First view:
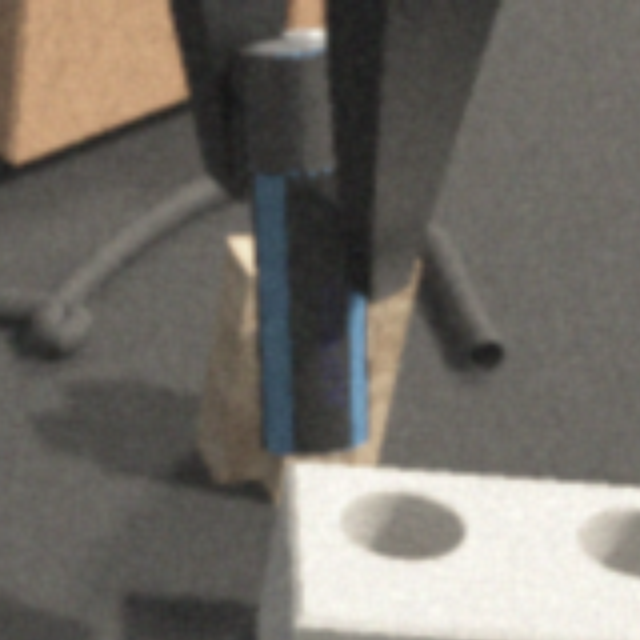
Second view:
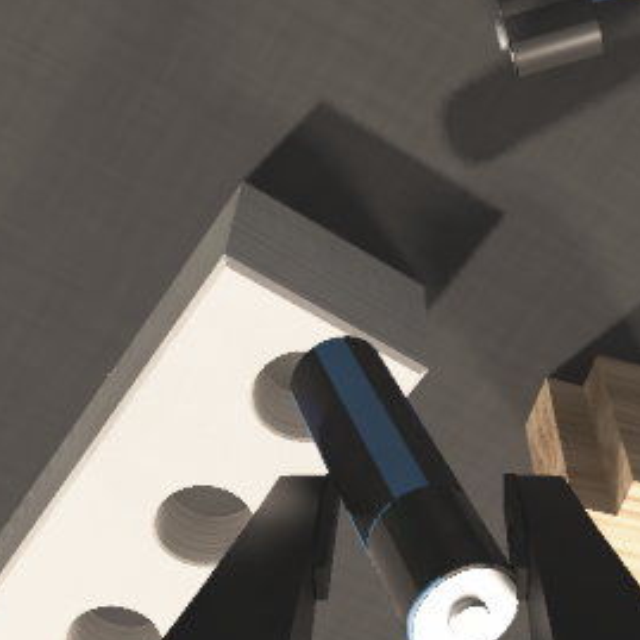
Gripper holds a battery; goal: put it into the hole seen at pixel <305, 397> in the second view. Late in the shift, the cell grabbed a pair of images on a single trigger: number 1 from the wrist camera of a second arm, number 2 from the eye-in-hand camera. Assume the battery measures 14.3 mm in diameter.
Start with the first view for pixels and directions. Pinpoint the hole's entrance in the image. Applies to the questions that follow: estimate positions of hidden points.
(401, 522)
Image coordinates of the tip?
(315, 443)
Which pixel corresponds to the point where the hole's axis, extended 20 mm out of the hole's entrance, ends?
(431, 394)
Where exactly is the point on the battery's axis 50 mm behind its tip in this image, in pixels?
(302, 43)
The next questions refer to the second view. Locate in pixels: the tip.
(336, 376)
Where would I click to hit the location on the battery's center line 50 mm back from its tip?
(466, 614)
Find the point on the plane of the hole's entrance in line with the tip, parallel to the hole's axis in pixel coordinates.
(339, 329)
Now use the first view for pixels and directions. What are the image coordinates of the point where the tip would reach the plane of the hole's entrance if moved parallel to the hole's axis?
(299, 524)
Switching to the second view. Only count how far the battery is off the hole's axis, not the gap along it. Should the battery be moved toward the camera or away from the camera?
away from the camera
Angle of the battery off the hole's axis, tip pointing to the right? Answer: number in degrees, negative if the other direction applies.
-19
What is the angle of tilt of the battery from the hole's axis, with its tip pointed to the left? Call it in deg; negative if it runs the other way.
19
